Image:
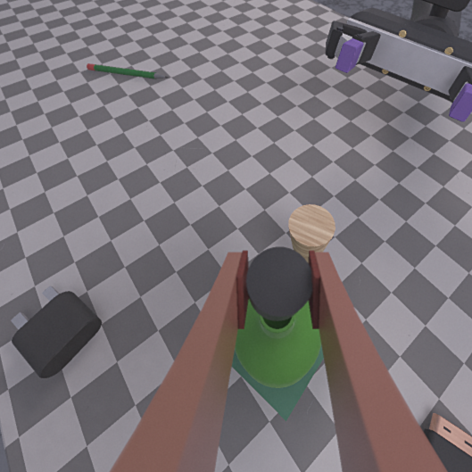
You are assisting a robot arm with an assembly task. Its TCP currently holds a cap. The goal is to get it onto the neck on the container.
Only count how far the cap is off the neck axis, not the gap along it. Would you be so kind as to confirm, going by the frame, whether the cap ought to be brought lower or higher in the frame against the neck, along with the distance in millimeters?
Lower, 1.3 mm
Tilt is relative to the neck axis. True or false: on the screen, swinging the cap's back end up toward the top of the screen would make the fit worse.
False
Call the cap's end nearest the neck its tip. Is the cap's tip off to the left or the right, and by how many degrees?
The left, 3°
